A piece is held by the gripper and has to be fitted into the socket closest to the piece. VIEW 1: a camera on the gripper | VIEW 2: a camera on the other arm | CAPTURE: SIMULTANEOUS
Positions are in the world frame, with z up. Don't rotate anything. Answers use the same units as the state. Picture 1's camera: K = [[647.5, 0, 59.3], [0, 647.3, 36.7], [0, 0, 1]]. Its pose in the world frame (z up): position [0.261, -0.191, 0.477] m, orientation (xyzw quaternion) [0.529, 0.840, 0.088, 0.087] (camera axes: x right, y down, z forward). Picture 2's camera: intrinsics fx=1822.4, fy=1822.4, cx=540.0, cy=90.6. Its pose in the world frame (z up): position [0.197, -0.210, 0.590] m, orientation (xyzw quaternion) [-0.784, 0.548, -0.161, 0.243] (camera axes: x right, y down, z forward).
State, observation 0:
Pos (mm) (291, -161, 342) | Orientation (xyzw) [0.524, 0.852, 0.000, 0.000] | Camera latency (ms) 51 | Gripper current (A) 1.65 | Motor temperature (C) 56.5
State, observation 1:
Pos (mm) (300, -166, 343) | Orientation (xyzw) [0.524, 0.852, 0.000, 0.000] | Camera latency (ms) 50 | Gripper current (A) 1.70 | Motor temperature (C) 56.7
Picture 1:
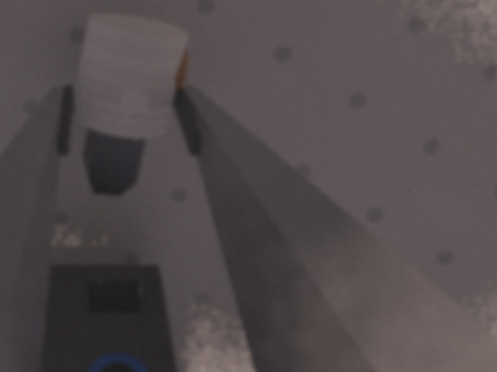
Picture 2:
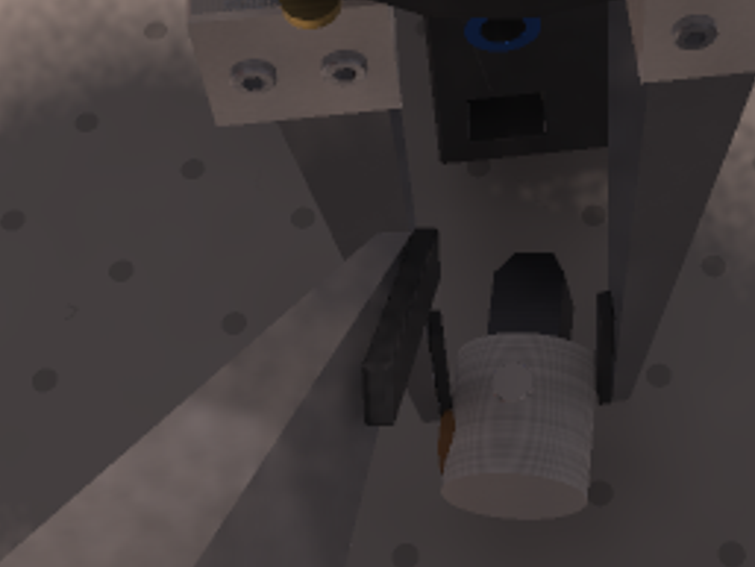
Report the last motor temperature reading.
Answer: 56.7 C

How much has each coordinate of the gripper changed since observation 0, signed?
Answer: (9, -5, 1)

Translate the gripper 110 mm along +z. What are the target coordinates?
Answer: (300, -166, 453)

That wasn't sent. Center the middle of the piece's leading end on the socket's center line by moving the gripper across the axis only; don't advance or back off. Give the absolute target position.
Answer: (299, -164, 347)
